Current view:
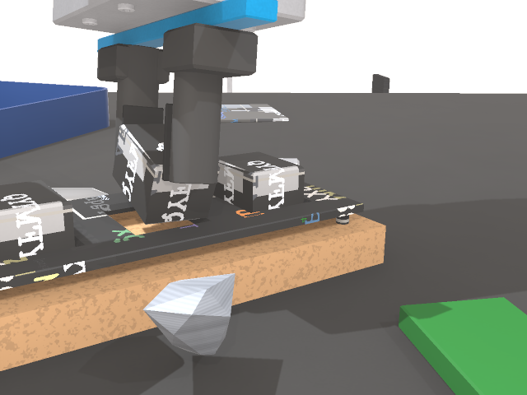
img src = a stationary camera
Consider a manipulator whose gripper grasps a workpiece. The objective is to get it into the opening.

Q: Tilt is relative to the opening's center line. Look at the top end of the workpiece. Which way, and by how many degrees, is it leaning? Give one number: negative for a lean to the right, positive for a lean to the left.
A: -11°

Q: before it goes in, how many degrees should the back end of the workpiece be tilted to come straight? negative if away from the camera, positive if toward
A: -16°

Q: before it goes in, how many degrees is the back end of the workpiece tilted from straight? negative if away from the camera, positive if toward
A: +16°

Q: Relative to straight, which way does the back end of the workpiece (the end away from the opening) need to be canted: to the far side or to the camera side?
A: Far side

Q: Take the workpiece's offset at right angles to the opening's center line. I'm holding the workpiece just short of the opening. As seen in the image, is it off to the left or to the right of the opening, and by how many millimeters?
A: To the right, 3 mm
